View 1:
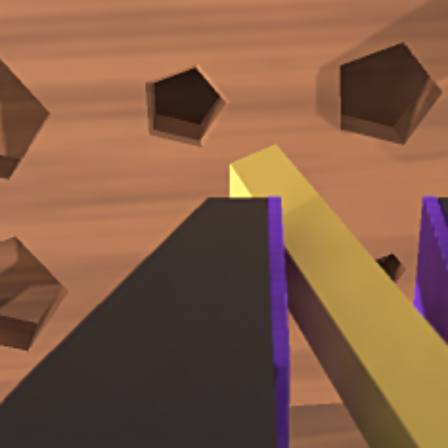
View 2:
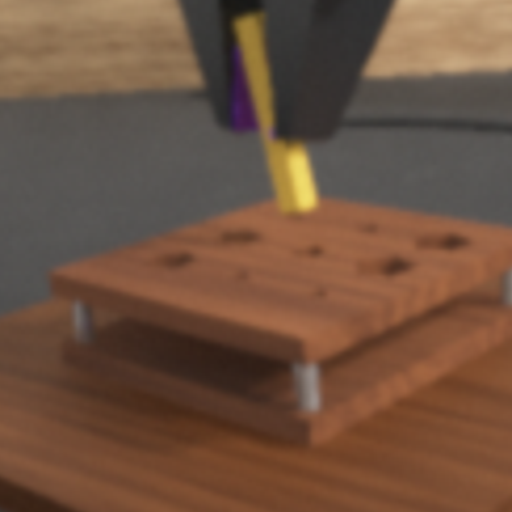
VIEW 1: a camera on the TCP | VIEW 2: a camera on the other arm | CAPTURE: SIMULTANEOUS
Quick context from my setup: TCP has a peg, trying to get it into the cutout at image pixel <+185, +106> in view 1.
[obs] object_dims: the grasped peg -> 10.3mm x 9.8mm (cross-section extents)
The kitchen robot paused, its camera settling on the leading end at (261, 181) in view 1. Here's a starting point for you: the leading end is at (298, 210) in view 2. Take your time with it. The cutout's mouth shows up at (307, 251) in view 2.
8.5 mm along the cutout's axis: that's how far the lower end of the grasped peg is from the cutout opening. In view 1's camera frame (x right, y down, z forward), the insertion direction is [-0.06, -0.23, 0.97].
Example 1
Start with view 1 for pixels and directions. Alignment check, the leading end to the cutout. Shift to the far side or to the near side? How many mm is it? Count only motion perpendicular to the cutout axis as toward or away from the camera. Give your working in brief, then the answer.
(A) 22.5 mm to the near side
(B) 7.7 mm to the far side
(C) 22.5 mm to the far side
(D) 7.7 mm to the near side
View 1: leading end at (261, 181), cutout at (185, 106)
View 2: leading end at (298, 210), cutout at (307, 251)
Let g be the gap along the axis, d the offset away from view 1's camera, and s the offset to the right in view 1
s ≈ 9.5 mm
In view 1 it looks 9.0 mm out along the axis: 0.34 g + 0.93 d - 0.11 s = 9.0
In view 2 it looks 11.5 mm out along the axis: 0.96 g + 0.2 d + 0.19 s = 11.5
Solving: g = 8.5 mm, d = 7.7 mm
=> D

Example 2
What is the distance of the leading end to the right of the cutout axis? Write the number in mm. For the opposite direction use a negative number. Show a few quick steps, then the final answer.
Leading end at (261, 181), cutout at (185, 106)
Gap along the axis ≈ 8.5 mm
Pushed straight in, it lands at (257, 155)
Its miss has a component of 69.9 px right
Scale that way ≈ 7.35 px/mm
Offset = 69.9 / 7.35 = 9.5 mm
=> 9.5

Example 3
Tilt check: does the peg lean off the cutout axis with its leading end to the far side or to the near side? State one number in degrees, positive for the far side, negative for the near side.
0

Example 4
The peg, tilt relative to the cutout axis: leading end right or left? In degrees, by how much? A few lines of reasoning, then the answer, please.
Leading end at (261, 181)
30 mm back along its center line: (352, 307)
If it were straight, that would be at (283, 317)
The difference has a component of 70.9 px right
At about 10.58 px/mm, that's 70.9 / 10.58 = 6.7 mm
Its back end leans asin(6.7 / 30) = 13° that way, so its leading end points left
=> left, 13 degrees
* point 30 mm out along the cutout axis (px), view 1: (178, 207)
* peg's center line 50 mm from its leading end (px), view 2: (255, 28)
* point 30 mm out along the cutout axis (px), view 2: (299, 141)
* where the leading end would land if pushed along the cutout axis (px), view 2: (300, 239)

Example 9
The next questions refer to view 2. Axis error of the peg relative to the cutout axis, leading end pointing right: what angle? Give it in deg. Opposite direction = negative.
9
